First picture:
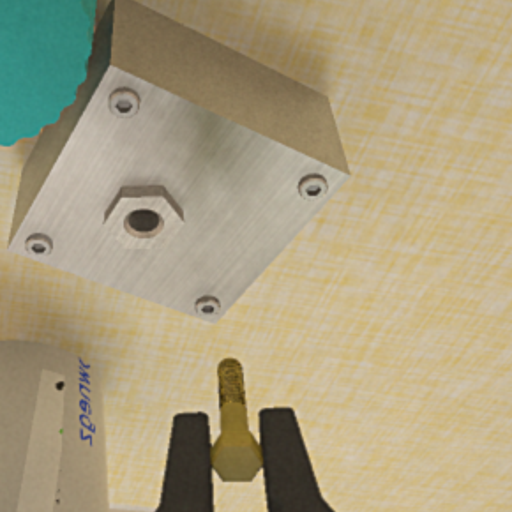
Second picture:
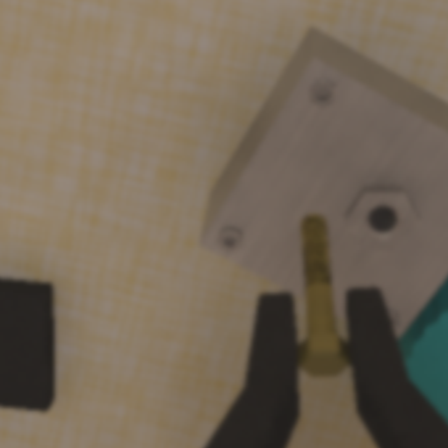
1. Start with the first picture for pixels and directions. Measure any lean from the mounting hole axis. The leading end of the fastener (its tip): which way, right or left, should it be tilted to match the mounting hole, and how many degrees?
Left, 2°
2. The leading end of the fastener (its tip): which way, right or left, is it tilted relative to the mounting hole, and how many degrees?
Right, 2°
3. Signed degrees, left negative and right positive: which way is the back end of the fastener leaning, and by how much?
-2°
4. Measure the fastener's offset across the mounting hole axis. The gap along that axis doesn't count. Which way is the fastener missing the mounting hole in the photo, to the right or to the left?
It's missing it to the right.
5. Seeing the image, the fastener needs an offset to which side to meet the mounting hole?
The left
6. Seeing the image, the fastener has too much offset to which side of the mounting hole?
The right
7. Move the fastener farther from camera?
No
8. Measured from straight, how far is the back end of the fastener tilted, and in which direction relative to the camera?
23°, toward the camera
